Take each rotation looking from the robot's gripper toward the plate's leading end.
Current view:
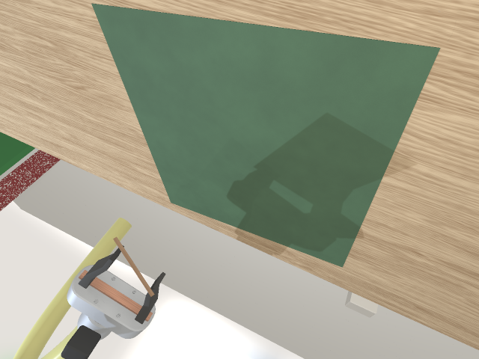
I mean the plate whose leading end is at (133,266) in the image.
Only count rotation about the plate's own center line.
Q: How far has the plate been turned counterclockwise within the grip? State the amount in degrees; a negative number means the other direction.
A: +21.5
